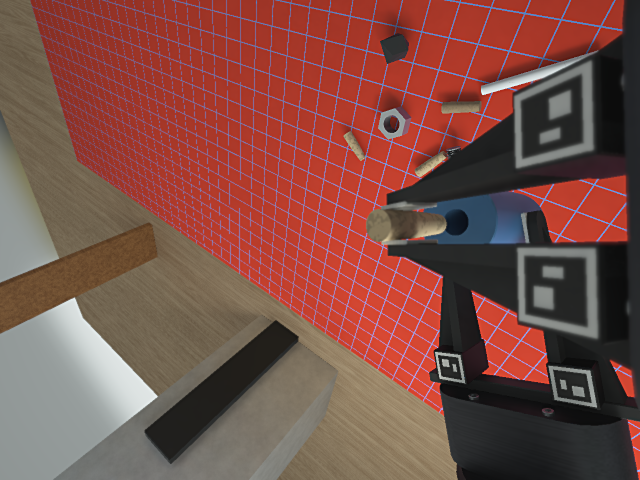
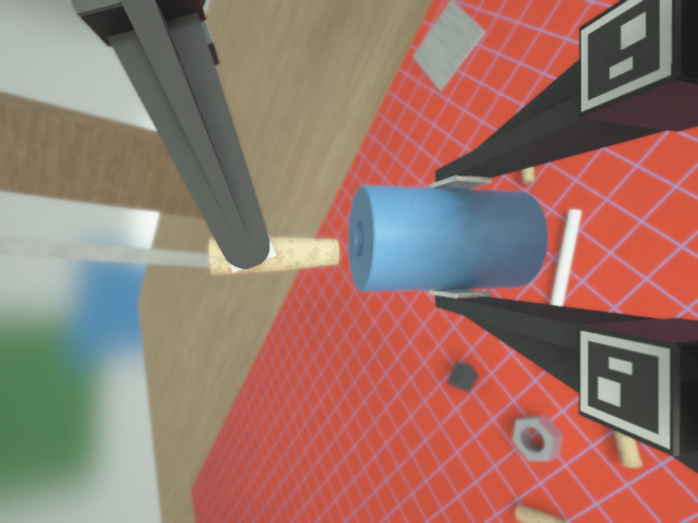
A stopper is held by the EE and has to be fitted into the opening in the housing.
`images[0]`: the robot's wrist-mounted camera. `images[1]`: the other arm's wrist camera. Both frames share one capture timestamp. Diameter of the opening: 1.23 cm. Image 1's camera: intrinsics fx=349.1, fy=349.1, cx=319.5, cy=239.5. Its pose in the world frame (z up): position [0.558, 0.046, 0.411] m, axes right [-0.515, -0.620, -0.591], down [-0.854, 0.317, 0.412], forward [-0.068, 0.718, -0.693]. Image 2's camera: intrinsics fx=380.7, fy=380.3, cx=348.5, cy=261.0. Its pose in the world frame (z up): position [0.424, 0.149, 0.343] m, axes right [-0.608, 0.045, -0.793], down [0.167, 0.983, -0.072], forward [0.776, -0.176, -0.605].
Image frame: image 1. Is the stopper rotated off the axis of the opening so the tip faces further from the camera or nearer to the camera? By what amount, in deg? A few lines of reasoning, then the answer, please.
Tip at (437, 224)
30 mm back along its center line: (394, 225)
If it were straight, that would be at (396, 222)
The difference has a component of 1.6 px further from the camera
At about 2.08 px/mm, that's 1.6 / 2.08 = 0.8 mm
Its tail end leans asin(0.8 / 30) = 2° that way, so its tip points nearer to the camera
Answer: nearer, 2°
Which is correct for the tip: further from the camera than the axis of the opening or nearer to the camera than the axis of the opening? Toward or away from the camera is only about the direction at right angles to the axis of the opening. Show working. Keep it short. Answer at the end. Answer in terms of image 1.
Image 1: tip at (437, 224), opening at (455, 222)
Image 2: tip at (336, 251), opening at (359, 239)
Let g be the gap along the axis, d the offset away from image 1's camera, and s the offset downward in image 1
s ≈ 1.2 mm
In image 1 it looks 7.5 mm out along the axis: 0.47 g + 0.88 d - 0.01 s = 7.5
In image 2 it looks 7.7 mm out along the axis: 0.97 g + 0.04 d - 0.24 s = 7.7
Solving: g = 8.1 mm, d = 4.2 mm
Answer: further
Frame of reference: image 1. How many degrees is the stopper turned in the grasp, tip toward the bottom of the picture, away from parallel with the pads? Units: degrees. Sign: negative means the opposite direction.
-2
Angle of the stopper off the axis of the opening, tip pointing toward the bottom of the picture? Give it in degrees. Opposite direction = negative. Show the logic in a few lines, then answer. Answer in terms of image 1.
Tip at (437, 224)
30 mm back along its center line: (394, 225)
If it were straight, that would be at (396, 222)
The difference has a component of 2.9 px toward the bottom of the picture
At about 2.55 px/mm, that's 2.9 / 2.55 = 1.1 mm
Its tail end leans asin(1.1 / 30) = 2° that way, so its tip points toward the top of the picture
Answer: -2
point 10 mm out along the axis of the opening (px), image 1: (444, 221)
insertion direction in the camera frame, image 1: [0.76, -0.01, 0.66]
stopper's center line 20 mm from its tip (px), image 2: (276, 254)
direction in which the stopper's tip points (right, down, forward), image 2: [0.97, -0.04, 0.25]
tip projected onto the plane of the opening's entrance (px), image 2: (359, 251)
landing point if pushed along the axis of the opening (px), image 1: (446, 224)
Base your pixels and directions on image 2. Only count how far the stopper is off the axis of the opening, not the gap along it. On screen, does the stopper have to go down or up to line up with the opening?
Up
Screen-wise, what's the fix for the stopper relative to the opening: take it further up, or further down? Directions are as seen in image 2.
Take it further up on the screen.
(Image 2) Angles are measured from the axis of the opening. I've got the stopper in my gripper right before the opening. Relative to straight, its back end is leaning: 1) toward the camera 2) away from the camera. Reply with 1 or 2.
1
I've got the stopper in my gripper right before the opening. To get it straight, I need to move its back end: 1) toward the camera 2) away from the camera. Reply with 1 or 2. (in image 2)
2
